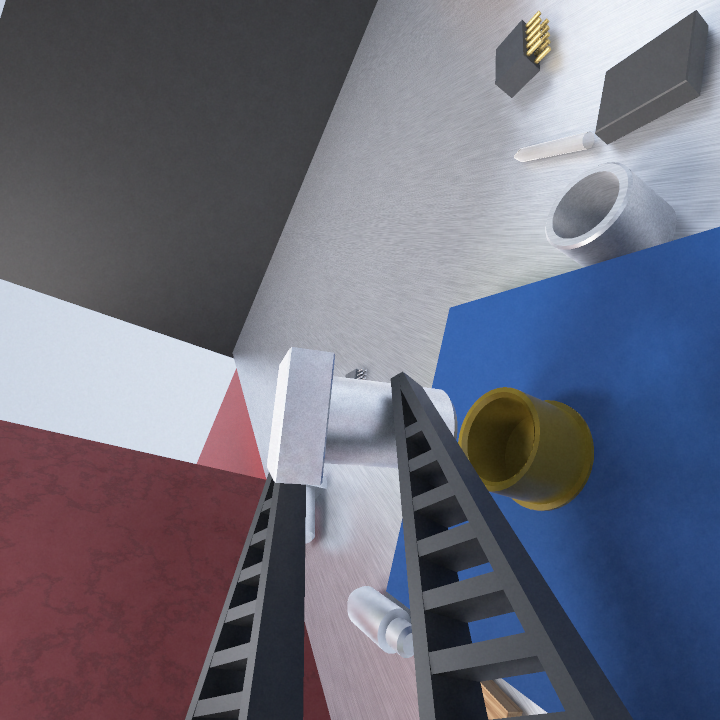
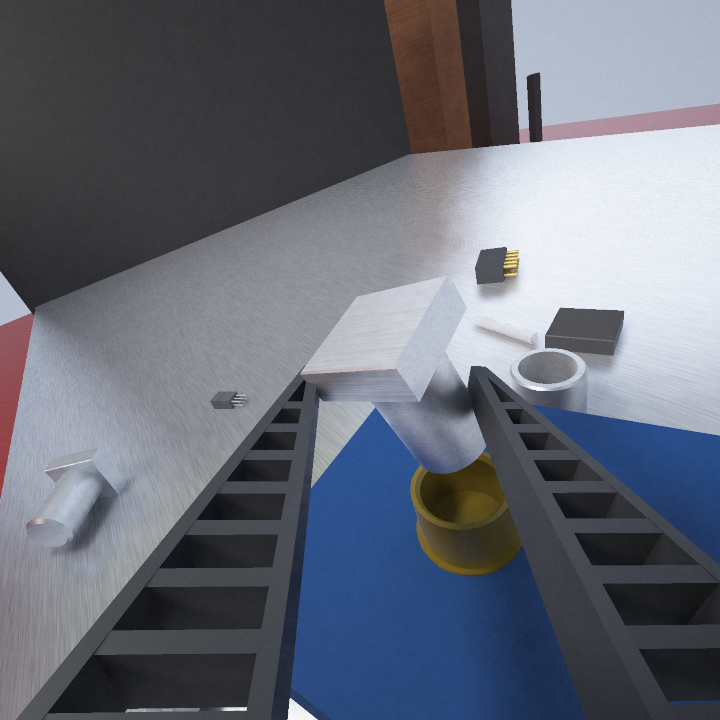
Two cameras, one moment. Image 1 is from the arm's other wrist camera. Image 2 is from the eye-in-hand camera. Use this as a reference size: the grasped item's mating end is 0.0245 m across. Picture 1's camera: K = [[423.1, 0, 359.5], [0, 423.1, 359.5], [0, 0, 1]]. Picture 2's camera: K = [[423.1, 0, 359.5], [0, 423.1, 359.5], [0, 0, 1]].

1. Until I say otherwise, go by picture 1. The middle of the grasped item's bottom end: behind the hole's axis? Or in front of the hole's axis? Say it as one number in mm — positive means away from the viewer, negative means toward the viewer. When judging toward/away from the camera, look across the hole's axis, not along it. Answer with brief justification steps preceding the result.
Picture 1: tip at (441, 430), hole at (494, 437)
Picture 2: tip at (453, 443), hole at (460, 484)
Let g be the gap along the axis, d the offset away from picture 1's camera, and s the offset downward in picture 1
s ≈ 3.4 mm
In picture 1 it looks 15.2 mm out along the axis: 0.71 g + 0.7 d - 0.01 s = 15.2
In picture 2 it looks 0.6 mm across the axis (right is positive): -0.76 d - 0.65 s = 0.6
Solving: g = 25.1 mm, d = -3.7 mm
Final answer: -3.7
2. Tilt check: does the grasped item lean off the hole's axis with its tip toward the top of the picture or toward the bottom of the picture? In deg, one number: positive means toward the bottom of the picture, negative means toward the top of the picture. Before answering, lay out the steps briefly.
Tip at (441, 430)
30 mm back along its center line: (345, 420)
If it were straight, that would be at (357, 401)
The difference has a component of 22.8 px toward the bottom of the picture
At about 3.59 px/mm, that's 22.8 / 3.59 = 6.4 mm
Its tail end leans asin(6.4 / 30) = 12° that way, so its tip points toward the top of the picture
Final answer: -12
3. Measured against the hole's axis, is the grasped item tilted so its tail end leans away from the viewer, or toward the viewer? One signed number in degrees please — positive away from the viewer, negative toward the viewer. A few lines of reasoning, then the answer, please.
If it were straight, the grasped item would be seen about 52° from end-on
It's seen about 64° from end-on
Its tail end leans 64 - 52 = 12° away from the viewer, so its tip points toward the viewer
Final answer: 12
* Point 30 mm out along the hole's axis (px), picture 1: (425, 412)
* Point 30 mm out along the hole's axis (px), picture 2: (446, 421)
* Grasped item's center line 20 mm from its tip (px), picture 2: (424, 401)
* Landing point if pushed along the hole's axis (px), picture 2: (464, 496)
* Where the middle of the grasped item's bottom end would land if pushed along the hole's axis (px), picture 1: (499, 450)
